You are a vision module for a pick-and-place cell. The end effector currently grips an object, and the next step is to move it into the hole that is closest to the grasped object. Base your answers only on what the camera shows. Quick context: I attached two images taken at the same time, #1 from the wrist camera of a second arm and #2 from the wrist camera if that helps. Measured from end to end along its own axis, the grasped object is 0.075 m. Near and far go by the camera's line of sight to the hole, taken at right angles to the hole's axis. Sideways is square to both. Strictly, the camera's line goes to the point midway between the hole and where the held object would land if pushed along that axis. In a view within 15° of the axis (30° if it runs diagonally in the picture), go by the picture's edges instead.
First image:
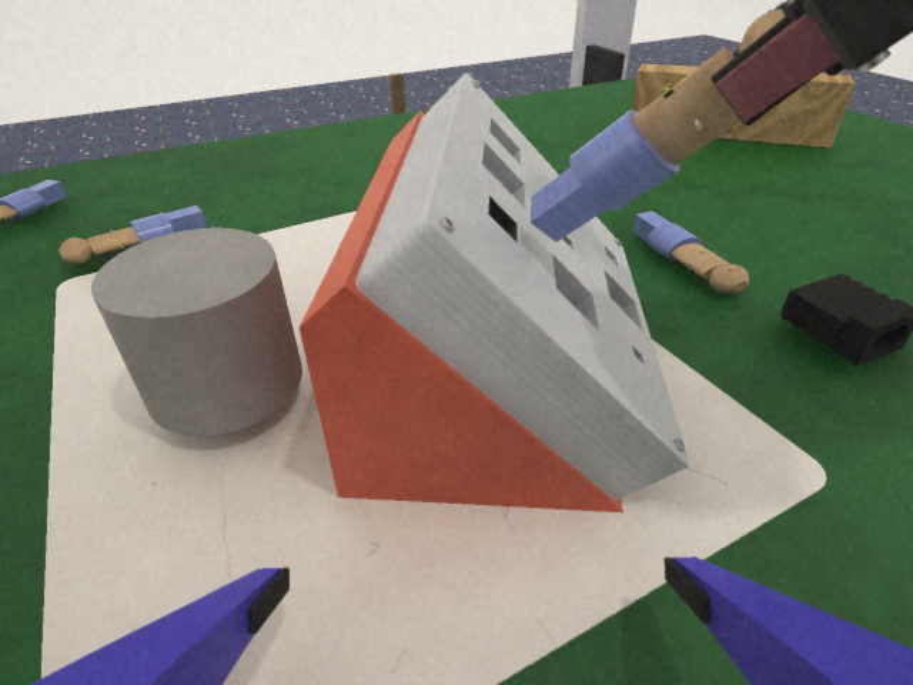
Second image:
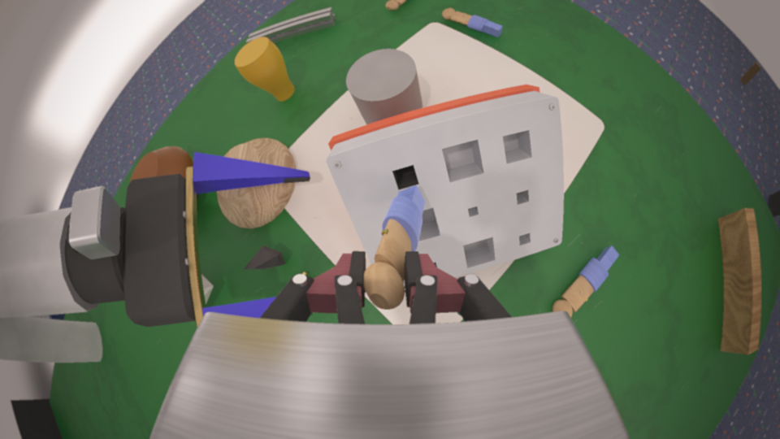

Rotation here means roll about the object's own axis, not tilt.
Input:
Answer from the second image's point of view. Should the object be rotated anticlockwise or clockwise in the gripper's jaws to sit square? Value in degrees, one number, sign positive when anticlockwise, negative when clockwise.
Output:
-30
